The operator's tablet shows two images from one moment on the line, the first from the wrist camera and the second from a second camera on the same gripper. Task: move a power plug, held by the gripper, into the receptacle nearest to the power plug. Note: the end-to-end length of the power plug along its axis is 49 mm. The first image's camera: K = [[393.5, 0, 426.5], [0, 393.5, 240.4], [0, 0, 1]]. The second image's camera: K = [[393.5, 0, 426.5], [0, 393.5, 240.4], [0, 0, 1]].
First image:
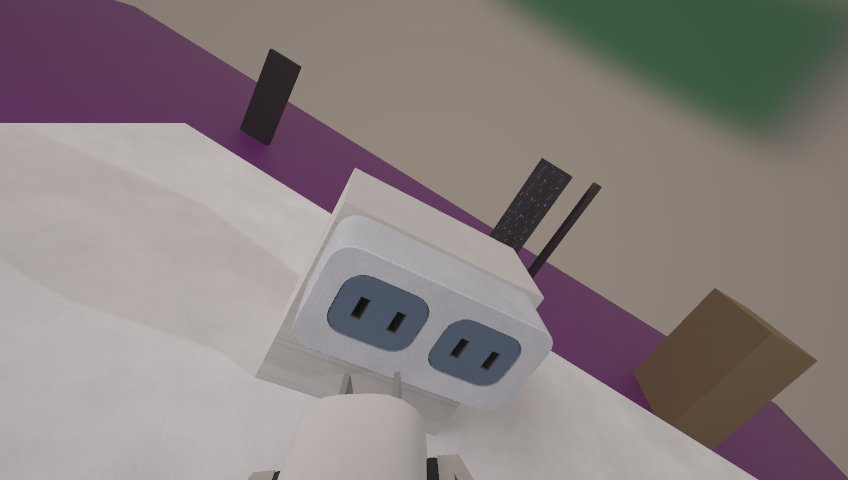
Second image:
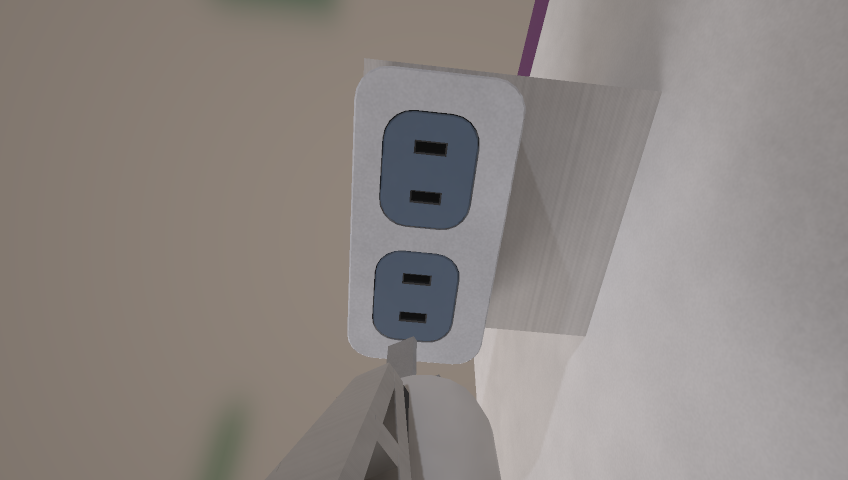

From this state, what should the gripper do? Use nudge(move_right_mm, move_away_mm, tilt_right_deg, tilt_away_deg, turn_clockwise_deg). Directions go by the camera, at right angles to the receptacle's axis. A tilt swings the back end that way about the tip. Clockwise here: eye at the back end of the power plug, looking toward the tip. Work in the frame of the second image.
nudge(-1.0, -0.1, -1, -5, 32)

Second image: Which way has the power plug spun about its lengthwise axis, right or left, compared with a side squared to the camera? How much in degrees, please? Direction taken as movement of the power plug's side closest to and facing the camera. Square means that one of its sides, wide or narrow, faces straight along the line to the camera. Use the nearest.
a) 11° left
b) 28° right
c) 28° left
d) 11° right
c

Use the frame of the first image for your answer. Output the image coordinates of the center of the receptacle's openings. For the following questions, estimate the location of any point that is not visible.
(378, 315)

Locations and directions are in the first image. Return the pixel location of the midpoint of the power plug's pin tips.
(373, 381)

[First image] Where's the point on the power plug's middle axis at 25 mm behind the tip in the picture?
(358, 473)

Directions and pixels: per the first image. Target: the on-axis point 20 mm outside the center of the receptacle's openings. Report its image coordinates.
(376, 359)

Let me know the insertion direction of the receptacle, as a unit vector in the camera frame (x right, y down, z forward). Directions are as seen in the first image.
[-0.08, -0.43, 0.90]

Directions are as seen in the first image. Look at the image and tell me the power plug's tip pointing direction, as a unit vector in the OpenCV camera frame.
[0.00, -0.41, 0.91]

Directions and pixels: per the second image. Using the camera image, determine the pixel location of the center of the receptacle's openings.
(414, 298)

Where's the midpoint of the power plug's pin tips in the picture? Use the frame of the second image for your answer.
(415, 361)

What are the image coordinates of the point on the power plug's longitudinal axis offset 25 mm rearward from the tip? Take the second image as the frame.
(413, 469)

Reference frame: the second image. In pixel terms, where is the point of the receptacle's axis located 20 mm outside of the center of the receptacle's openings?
(412, 342)

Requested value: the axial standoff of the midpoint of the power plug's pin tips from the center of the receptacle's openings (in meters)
0.0269 m

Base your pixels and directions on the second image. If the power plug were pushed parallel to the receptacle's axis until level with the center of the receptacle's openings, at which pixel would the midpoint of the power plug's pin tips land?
(418, 299)

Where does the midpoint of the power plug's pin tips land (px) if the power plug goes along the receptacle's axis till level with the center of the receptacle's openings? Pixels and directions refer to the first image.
(377, 317)
